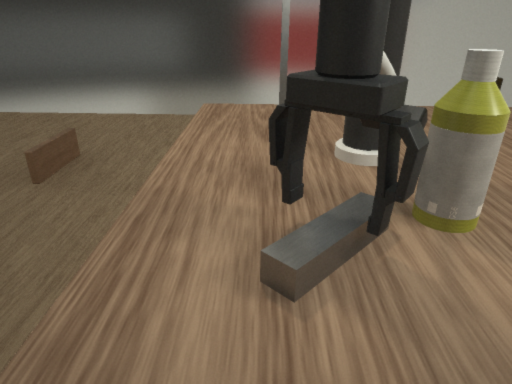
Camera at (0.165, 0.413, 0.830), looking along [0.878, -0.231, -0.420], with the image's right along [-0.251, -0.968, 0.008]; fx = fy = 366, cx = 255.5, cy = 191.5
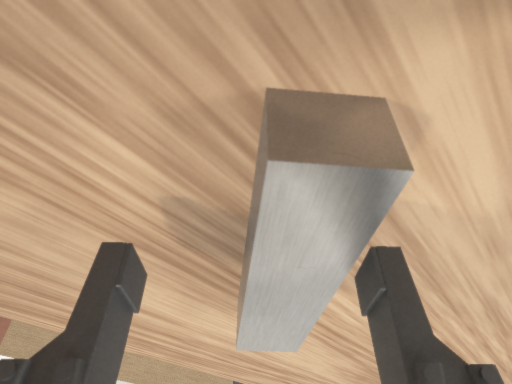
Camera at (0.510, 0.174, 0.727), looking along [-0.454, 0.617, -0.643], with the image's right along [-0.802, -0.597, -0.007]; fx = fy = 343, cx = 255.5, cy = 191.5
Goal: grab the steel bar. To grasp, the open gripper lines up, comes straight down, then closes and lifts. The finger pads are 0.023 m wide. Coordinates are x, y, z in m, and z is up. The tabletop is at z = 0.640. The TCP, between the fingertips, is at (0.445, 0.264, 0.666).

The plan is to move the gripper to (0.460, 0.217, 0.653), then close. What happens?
It swings in the fingers, since they grip too far from its center of mass.

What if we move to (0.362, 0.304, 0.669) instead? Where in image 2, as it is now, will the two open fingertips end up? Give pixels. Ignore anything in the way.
(257, 338) and (406, 340)
